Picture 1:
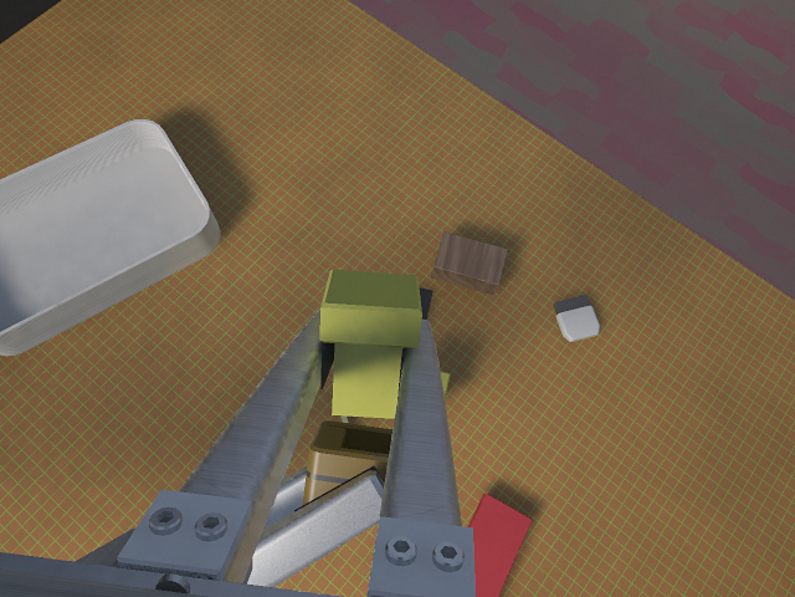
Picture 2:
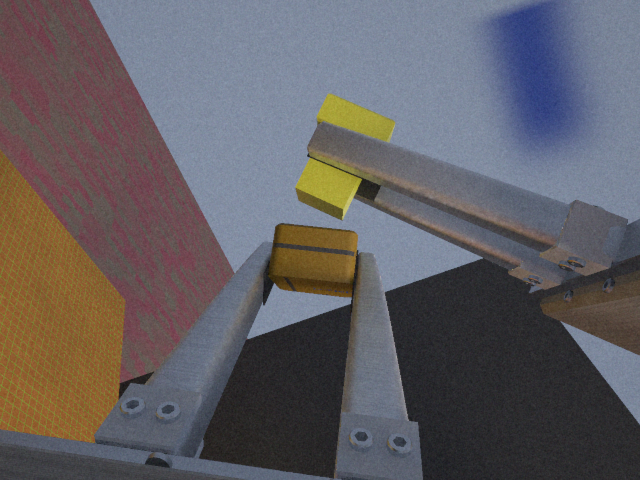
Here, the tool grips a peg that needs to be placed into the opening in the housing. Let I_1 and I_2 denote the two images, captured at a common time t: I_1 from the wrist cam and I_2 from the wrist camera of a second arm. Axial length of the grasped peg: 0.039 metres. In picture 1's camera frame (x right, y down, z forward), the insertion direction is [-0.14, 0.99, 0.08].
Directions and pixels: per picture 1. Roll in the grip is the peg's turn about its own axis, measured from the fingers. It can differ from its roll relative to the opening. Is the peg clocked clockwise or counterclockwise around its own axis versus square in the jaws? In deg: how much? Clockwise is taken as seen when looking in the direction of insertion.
Counterclockwise, 6°

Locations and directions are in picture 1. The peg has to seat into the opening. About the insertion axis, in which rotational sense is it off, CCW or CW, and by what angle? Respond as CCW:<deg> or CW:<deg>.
CCW:3

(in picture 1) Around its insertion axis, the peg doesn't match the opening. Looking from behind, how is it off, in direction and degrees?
Counter-clockwise by 3°

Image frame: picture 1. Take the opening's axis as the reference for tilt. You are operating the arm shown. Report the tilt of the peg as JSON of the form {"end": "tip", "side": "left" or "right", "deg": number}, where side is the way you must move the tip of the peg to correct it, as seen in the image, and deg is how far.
{"end": "tip", "side": "left", "deg": 3}

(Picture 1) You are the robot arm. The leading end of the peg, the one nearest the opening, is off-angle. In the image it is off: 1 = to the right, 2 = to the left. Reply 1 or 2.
1

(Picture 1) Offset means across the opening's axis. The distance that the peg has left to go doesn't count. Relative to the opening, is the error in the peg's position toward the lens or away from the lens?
Away from the lens

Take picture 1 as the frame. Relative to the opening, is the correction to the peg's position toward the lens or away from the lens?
Toward the lens

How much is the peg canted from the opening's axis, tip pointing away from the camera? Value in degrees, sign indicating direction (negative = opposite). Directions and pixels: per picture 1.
19

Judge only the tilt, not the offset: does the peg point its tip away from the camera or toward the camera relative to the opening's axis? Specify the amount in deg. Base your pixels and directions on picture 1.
Away, 19°
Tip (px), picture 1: (365, 399)
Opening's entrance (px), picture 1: (377, 440)
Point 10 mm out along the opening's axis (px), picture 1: (381, 410)
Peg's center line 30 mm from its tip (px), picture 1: (371, 315)
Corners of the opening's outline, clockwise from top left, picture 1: (346, 425), (410, 434), (411, 456), (340, 446)
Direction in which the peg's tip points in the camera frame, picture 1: [-0.08, 0.92, 0.40]
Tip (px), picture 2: (319, 204)
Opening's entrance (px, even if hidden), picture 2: (318, 239)
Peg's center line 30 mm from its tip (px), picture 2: (351, 140)
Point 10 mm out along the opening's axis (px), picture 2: (321, 216)
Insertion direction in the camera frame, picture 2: [-0.12, 0.96, -0.24]
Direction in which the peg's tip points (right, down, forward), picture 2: [-0.43, 0.89, -0.15]
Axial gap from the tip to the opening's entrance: 12.8 mm
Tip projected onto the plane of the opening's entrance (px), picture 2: (315, 235)
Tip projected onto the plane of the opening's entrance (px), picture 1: (360, 437)

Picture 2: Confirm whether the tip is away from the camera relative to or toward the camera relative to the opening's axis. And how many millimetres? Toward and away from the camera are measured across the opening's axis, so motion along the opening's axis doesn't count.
Toward, 5.5 mm

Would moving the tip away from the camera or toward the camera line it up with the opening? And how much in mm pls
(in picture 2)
Away, 5.5 mm
